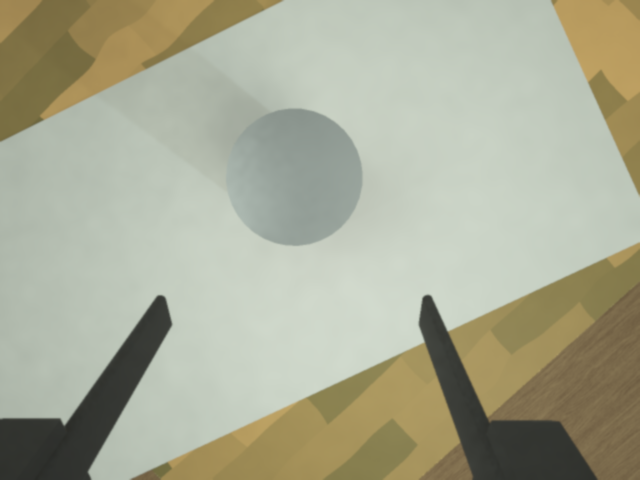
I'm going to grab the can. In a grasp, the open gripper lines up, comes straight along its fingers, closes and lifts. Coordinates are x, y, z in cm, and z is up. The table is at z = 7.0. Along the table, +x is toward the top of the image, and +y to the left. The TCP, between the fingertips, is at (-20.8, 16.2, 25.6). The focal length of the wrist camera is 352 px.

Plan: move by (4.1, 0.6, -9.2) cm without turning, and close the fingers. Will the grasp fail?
No.

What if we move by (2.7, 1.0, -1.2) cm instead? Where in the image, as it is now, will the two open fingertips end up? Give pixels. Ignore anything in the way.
(154, 227) and (381, 226)

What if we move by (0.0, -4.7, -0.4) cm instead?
(312, 307) and (555, 307)

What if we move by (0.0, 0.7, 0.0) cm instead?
(148, 309) and (397, 309)

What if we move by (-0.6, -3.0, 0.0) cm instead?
(259, 327) and (510, 327)
